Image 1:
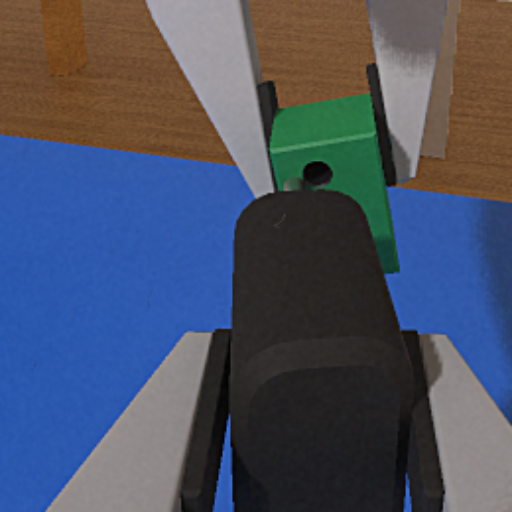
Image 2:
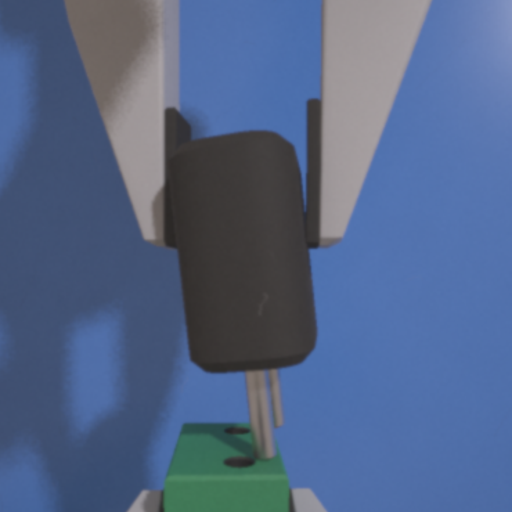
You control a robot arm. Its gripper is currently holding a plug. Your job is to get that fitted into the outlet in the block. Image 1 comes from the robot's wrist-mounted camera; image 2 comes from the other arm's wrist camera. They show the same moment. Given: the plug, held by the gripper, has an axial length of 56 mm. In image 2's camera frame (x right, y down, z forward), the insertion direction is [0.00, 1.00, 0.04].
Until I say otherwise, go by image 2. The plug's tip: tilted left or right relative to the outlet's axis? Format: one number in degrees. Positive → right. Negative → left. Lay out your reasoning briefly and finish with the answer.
Tip at [271, 439]
50 mm back along its center line: [244, 191]
If it were straight, that would be at [272, 190]
The difference has a component of 28.0 px left
At about 5.05 px/mm, that's 28.0 / 5.05 = 5.5 mm
Its back end leans asin(5.5 / 50) = 6° that way, so its tip points right
Answer: 6
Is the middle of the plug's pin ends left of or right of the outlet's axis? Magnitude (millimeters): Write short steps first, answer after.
Tip at [271, 439], outlet at [238, 444]
Gap along the axis ≈ 0.5 mm
Pushed straight in, it lands at [271, 442]
Its miss has a component of 32.8 px right
Scale that way ≈ 4.99 px/mm
Offset = 32.8 / 4.99 = 6.6 mm
Answer: right, 6.6 mm
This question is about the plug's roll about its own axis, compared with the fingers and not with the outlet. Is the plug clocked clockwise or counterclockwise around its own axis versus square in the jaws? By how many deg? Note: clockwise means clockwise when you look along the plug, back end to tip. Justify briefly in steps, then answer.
Across its tip, its midline runs from [260, 440] to [281, 439]
Square in the fingers, that would run from [260, 440] to [281, 439]
So it's rolled about 0°
Answer: 0°
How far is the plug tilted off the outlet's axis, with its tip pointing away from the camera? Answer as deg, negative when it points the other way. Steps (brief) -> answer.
If it were straight, the plug would be seen about 72° from end-on
It's seen about 72° from end-on
Its back end leans 72 - 72 = 0°
Answer: 0
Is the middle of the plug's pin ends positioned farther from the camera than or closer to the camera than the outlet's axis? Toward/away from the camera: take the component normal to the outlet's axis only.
farther
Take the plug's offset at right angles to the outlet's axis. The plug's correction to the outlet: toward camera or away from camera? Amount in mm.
Toward camera, 1.6 mm.
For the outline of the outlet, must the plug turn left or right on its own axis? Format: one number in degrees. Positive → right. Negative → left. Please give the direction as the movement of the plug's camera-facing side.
12
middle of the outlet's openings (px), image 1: [326, 216]
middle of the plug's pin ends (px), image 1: [294, 228]
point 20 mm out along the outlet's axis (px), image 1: [325, 280]
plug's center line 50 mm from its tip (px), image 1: [318, 436]
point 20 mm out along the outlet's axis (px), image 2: [238, 344]
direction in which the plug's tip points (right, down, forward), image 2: [0.11, 0.99, 0.04]
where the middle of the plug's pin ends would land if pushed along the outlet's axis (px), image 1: [294, 226]
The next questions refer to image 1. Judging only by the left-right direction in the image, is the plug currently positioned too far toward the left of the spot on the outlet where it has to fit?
Yes
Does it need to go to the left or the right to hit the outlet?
right
